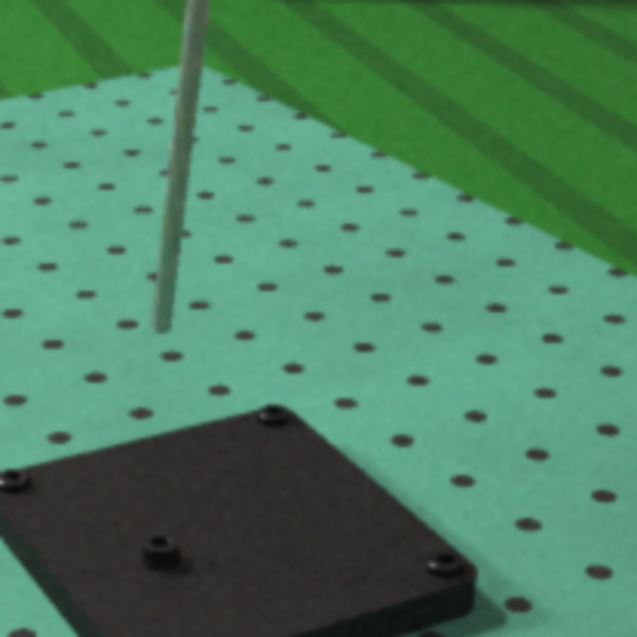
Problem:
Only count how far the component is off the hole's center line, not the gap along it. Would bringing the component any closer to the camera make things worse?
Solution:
No
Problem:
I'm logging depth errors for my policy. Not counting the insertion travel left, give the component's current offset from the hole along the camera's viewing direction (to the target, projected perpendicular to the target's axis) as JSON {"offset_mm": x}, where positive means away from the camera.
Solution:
{"offset_mm": 2.7}
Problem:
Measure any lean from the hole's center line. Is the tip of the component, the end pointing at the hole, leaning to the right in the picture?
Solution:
No
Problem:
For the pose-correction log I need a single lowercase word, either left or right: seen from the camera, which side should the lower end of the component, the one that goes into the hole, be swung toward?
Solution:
right
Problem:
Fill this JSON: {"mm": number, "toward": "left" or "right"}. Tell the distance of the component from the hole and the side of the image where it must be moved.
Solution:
{"mm": 1.0, "toward": "left"}
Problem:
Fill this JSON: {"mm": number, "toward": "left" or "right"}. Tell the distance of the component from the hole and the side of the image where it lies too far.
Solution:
{"mm": 1.0, "toward": "right"}
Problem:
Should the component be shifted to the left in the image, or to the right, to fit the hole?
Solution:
It should be shifted to the left.
